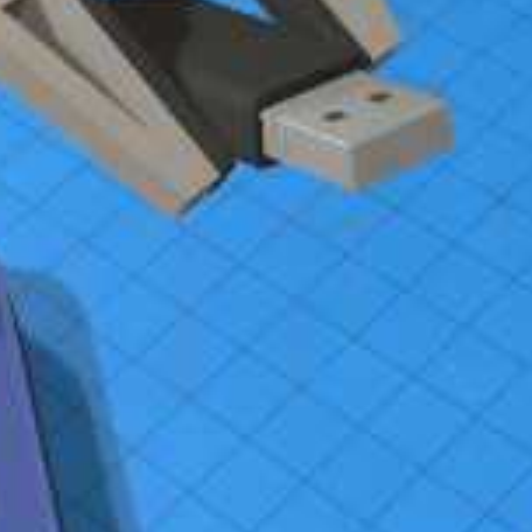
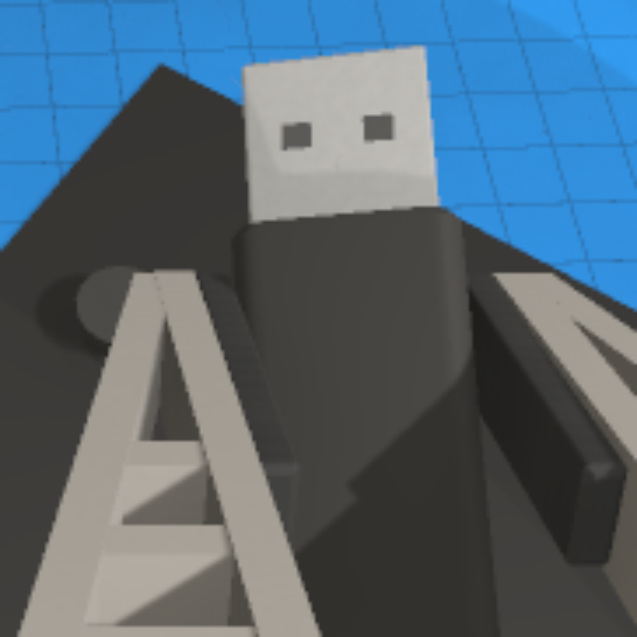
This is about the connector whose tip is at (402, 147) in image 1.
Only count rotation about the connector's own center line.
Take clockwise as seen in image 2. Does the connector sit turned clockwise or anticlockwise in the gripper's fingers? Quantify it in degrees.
14.3° anticlockwise

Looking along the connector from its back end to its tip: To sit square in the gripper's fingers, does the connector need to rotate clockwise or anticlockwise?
clockwise

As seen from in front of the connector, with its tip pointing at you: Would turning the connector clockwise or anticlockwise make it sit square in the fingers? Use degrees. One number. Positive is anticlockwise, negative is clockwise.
14.3

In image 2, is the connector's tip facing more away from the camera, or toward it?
away

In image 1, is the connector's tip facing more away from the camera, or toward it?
toward
